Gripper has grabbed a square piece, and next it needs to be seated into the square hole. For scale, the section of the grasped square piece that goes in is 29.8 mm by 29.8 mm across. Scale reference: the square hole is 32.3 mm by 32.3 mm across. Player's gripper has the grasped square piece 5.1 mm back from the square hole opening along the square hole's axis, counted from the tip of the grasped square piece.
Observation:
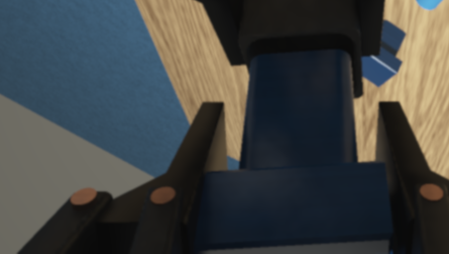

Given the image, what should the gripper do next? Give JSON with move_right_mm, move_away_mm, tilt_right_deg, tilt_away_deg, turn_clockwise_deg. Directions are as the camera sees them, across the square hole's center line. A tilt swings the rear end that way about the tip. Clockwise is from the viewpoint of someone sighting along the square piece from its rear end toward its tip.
{"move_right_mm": 0.1, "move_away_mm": 0.8, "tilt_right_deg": 0, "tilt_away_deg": 0, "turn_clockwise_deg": 0}

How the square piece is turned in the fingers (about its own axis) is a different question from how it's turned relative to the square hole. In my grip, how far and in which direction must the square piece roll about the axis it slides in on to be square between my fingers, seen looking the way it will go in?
6.5° clockwise

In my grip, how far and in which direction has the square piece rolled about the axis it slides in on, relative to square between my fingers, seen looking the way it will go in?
6.5° counterclockwise

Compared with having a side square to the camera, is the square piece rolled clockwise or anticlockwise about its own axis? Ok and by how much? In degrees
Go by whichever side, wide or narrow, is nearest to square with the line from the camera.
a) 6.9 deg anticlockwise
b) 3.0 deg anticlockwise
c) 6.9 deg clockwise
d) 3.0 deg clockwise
a

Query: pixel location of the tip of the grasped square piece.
(304, 82)

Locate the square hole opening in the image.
(305, 70)

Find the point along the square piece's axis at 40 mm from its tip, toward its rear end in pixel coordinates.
(302, 214)

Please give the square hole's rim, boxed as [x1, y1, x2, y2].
[245, 33, 357, 102]

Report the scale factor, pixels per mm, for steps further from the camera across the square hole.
1.9
